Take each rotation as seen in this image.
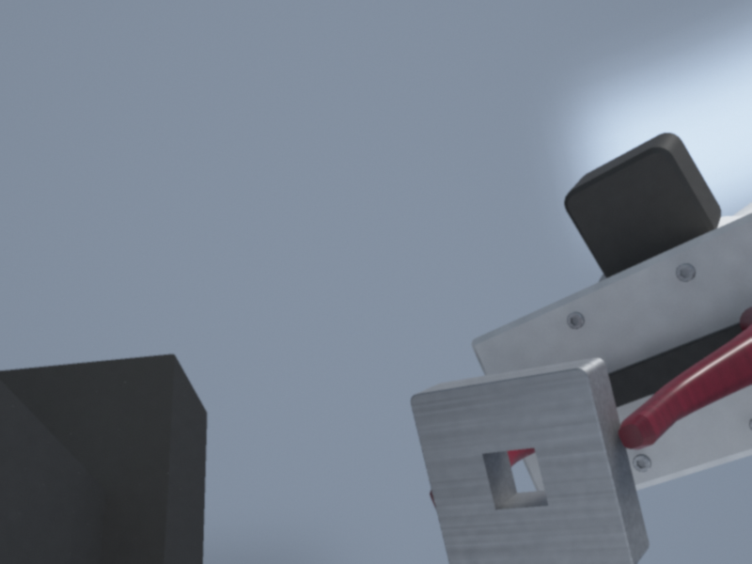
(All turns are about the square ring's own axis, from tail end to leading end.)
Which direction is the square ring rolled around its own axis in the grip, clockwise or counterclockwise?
Clockwise
